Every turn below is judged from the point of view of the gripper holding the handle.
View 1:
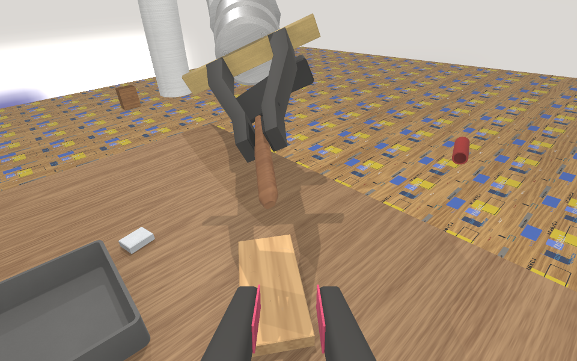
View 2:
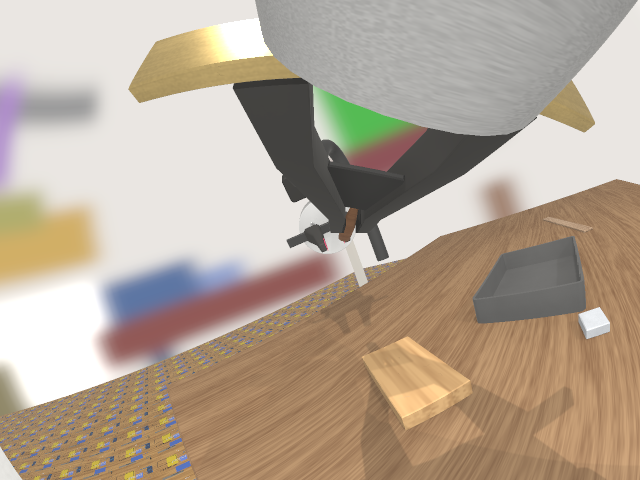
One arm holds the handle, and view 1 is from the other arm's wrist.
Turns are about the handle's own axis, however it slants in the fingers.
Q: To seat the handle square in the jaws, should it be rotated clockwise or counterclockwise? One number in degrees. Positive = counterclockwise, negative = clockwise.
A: 10

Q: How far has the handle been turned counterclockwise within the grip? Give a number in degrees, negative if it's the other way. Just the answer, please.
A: -10

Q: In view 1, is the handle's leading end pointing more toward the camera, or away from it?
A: toward
